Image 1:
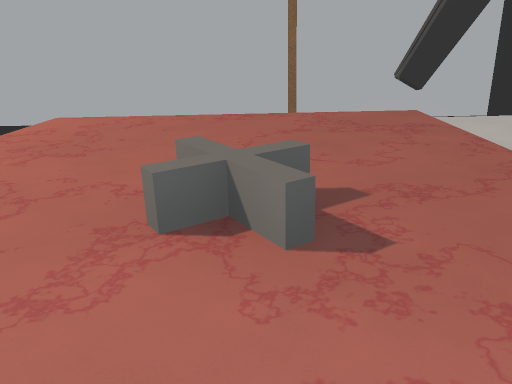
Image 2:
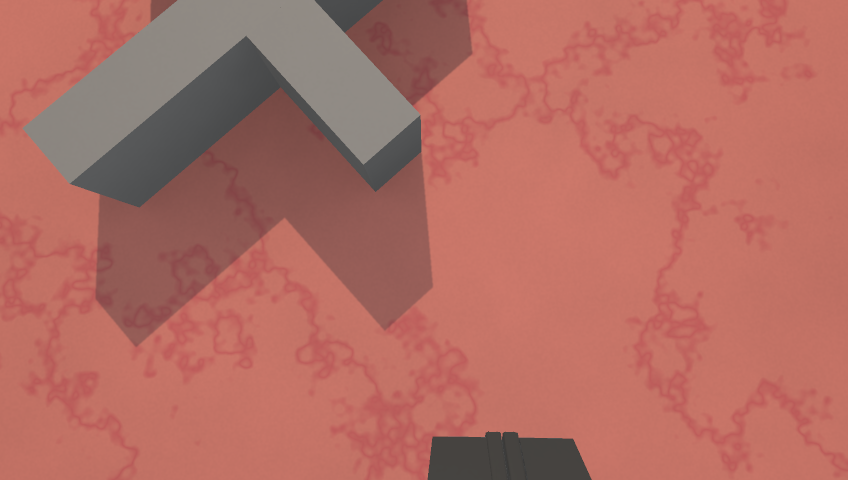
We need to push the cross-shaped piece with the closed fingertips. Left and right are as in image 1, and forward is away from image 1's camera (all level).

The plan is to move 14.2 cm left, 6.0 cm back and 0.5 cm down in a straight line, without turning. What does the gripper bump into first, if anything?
Nothing
